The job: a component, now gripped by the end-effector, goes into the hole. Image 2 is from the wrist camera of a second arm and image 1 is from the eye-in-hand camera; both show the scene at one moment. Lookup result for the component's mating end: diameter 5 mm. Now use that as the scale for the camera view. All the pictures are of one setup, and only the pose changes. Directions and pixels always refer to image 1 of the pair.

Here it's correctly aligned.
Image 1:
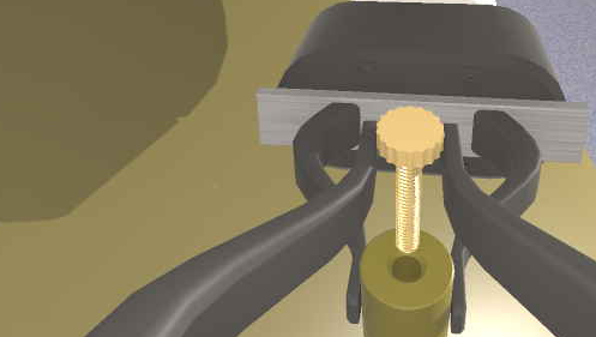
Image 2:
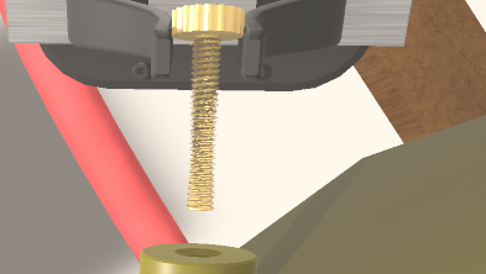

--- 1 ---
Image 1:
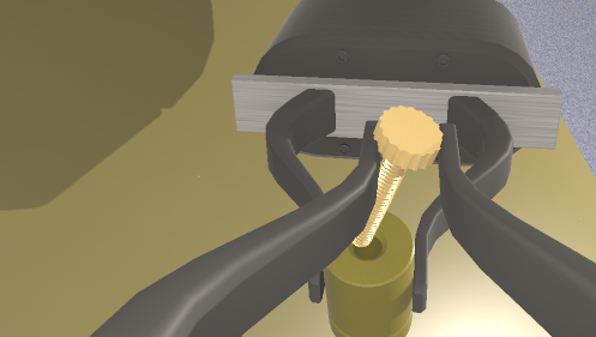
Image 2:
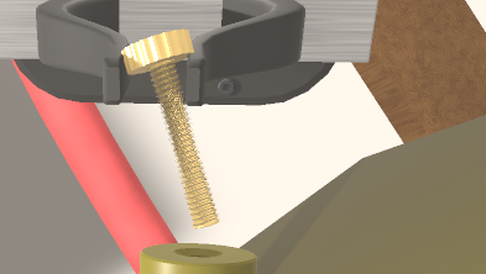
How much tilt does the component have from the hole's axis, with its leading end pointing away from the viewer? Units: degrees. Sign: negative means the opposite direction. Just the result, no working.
1.7

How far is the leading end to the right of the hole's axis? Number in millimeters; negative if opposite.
-2

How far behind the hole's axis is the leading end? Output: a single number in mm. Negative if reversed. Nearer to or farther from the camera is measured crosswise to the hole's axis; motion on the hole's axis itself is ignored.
-2

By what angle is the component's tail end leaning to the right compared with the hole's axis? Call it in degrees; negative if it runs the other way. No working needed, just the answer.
17.9

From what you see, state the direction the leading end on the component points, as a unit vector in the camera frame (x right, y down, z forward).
[-0.26, 0.76, 0.60]

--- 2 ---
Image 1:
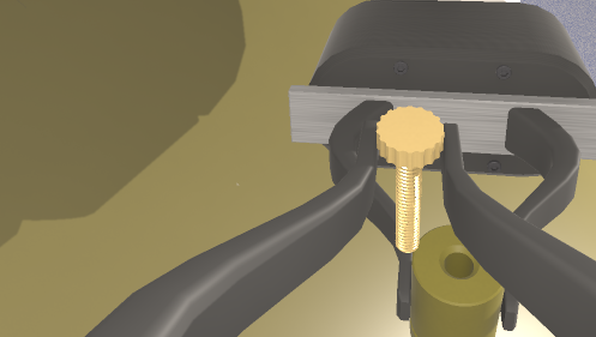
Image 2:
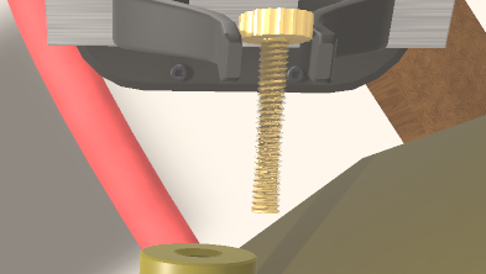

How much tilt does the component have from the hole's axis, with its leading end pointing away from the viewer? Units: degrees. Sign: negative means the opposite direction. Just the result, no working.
0.0

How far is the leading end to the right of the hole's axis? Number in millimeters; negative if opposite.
-11

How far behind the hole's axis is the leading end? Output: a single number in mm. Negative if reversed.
-2

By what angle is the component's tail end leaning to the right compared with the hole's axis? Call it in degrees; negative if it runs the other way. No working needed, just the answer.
0.0

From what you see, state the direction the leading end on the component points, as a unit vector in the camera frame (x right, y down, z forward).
[0.05, 0.80, 0.60]

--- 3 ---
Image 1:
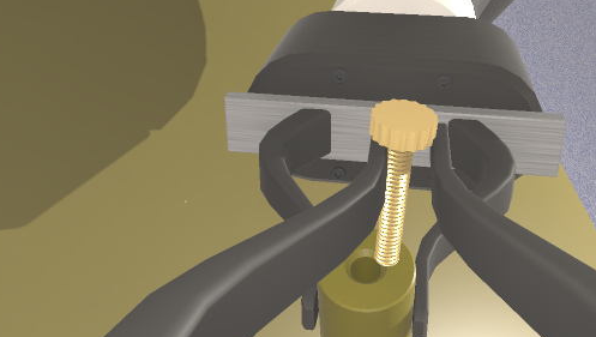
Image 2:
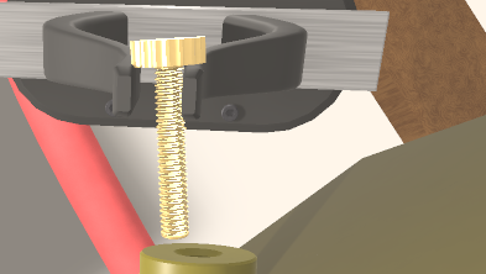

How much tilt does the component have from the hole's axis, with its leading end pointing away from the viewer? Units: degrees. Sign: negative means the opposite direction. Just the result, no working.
-9.7

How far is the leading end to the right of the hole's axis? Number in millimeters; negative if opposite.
4

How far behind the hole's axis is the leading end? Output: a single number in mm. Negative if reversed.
0

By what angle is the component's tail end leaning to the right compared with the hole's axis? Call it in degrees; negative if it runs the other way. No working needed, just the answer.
4.3

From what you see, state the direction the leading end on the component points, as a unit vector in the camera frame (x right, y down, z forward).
[-0.07, 0.91, 0.41]

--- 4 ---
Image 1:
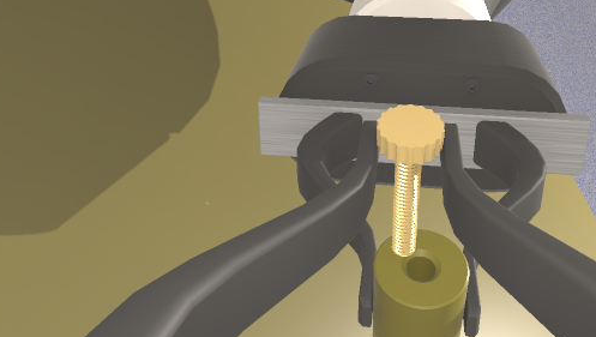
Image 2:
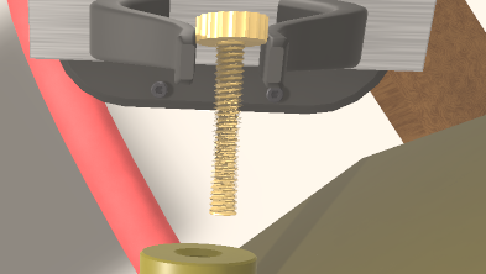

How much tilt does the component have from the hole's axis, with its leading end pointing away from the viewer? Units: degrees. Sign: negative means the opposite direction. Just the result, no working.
0.0

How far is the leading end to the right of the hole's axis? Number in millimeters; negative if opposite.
-4

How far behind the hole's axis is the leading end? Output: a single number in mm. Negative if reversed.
-1

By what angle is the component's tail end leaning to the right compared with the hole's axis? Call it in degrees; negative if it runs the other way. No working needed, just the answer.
0.0

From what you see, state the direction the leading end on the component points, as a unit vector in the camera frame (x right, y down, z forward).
[0.02, 0.83, 0.56]

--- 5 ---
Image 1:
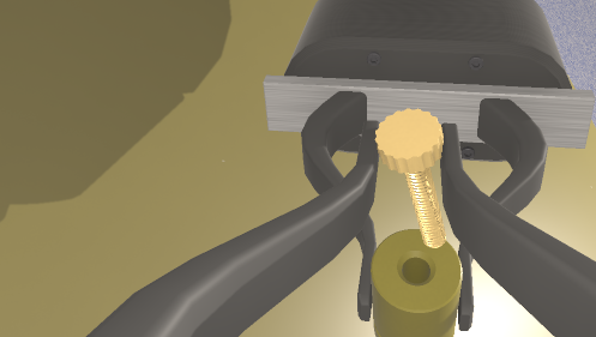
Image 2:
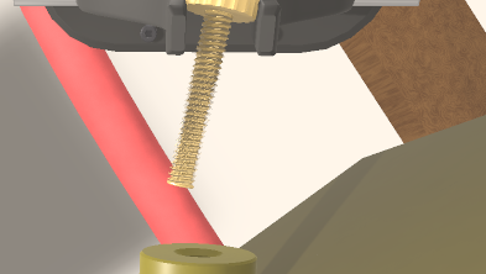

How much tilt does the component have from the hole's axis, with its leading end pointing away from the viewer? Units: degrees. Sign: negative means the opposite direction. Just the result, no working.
-0.2

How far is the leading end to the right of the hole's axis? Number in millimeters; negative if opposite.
4

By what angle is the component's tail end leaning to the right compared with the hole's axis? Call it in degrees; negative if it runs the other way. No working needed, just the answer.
-10.7

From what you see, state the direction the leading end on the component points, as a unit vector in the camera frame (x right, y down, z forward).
[0.24, 0.75, 0.62]
